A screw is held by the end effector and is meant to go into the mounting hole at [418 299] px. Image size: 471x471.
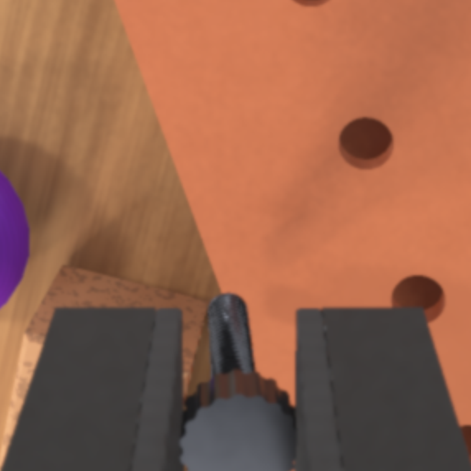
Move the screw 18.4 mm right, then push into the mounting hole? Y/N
No. Swing the screw's rear end 9° left and 3° to the near side, pivoting on its tip. Then make that move, and guide it straight in.

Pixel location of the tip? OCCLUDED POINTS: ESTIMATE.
(227, 309)

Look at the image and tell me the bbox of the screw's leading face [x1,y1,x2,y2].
[206, 291, 248, 328]

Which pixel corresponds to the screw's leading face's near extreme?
(228, 291)

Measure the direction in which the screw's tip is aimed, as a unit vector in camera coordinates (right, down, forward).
[-0.06, -0.26, 0.96]

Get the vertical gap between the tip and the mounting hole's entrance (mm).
4.7

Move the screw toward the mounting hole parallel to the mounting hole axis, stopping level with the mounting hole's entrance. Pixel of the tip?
(232, 287)

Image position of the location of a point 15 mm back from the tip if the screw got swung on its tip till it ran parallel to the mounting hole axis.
(208, 395)
